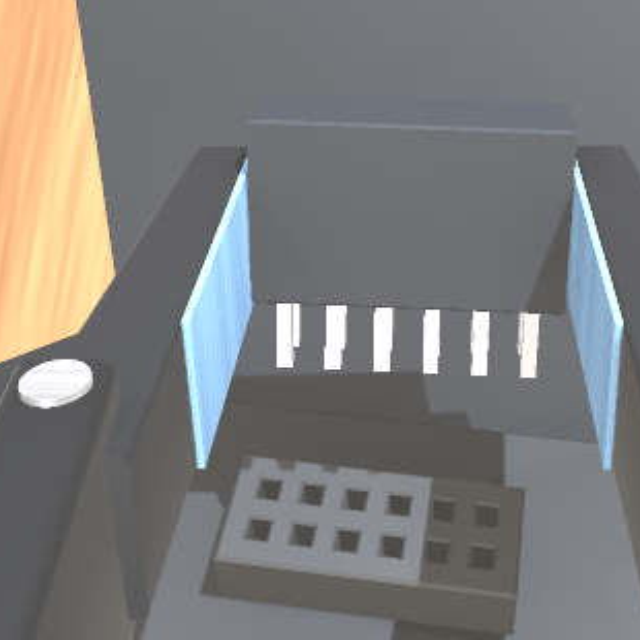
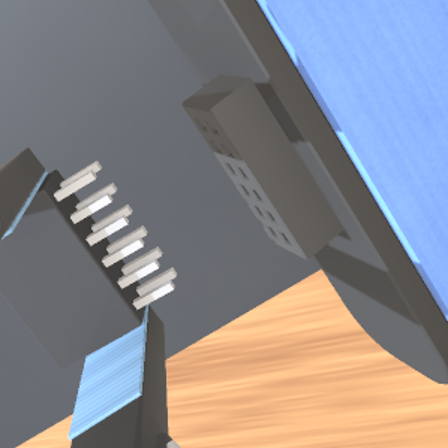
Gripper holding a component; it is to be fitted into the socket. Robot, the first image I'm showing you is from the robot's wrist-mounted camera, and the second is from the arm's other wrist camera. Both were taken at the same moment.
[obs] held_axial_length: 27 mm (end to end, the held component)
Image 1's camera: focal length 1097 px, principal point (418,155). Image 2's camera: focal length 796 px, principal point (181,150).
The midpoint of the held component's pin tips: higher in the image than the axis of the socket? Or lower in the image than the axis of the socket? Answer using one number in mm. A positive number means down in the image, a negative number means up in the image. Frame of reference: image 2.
-6.1

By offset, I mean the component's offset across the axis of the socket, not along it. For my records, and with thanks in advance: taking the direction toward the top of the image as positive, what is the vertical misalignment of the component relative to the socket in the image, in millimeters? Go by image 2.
+6.1 mm

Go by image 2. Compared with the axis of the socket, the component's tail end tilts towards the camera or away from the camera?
away

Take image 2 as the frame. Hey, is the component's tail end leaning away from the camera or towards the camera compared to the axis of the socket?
away

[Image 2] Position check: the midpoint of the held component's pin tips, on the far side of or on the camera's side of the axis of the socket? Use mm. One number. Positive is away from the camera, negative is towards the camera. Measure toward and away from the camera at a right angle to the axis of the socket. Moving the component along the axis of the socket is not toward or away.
+7.1

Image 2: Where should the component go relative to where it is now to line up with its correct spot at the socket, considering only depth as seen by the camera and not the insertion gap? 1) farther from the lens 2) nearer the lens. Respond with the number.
2

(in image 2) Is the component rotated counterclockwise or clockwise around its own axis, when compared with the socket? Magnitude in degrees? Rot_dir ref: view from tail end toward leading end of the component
counterclockwise, 6 degrees

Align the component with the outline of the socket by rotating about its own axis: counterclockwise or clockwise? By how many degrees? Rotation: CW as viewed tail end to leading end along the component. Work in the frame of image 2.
clockwise, 6 degrees

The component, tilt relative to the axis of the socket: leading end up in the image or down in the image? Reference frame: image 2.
down

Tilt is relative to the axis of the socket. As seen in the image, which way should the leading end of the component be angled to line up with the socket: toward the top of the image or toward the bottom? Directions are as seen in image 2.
top
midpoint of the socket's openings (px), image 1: (373,521)
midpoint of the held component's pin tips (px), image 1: (407,357)
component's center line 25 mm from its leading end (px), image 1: (413,133)
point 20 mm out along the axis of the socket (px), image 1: (364,420)
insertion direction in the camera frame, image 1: [0.01, 0.73, 0.68]
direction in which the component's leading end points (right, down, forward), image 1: [-0.03, 0.96, 0.29]
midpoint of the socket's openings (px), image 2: (243,182)
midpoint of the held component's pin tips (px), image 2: (135,224)
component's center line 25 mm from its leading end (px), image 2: (28,287)
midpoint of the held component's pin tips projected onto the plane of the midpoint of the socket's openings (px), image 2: (215,161)
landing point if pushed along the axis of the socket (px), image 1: (410,456)
